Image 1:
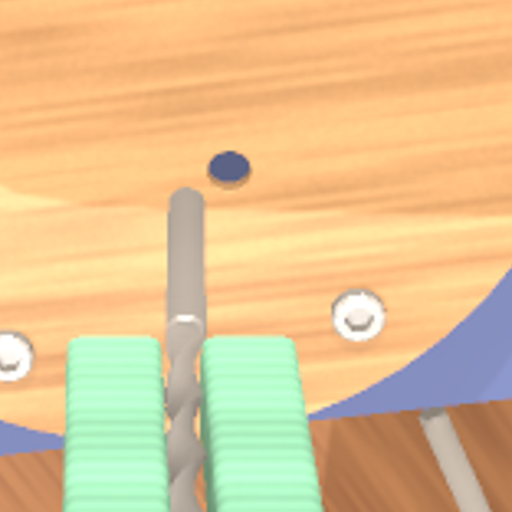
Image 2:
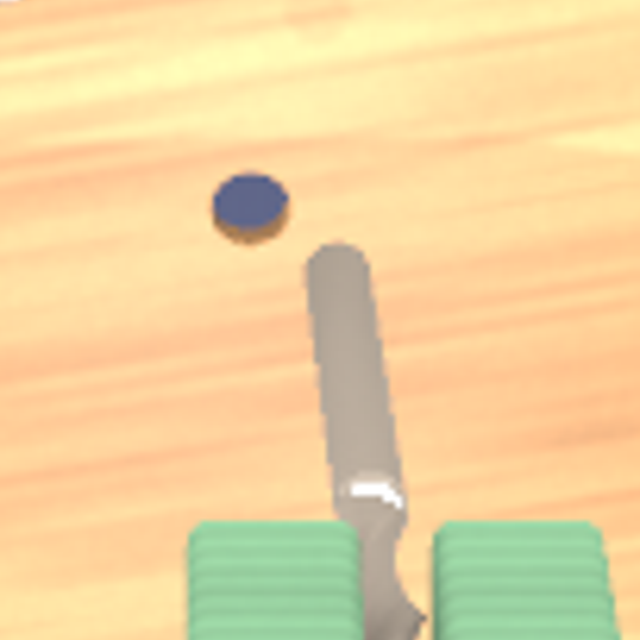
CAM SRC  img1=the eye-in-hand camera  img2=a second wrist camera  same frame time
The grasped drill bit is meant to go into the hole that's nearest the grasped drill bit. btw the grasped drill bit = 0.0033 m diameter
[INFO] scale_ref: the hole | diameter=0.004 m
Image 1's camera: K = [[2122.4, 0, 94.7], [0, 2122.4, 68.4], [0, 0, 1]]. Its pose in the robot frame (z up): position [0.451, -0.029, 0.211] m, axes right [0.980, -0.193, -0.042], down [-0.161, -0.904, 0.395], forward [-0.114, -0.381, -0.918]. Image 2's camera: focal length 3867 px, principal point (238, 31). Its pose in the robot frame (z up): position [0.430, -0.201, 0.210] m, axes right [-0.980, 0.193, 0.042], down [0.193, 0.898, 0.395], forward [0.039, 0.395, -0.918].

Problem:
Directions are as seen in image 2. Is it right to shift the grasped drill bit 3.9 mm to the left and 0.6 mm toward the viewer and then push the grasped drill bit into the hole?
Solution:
Yes. It's already straight, so go ahead.
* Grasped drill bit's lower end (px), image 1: (186, 201)
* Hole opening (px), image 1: (229, 171)
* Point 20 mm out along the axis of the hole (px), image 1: (233, 276)
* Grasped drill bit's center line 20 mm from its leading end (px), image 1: (186, 313)
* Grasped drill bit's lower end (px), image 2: (336, 268)
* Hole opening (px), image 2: (250, 209)
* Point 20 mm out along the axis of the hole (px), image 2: (269, 399)
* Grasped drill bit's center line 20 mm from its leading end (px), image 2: (365, 472)
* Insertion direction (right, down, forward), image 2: [-0.04, -0.40, 0.92]
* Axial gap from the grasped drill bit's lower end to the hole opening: 6.6 mm
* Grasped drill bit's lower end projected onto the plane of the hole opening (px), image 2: (328, 210)
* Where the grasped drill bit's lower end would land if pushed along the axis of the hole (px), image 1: (186, 169)
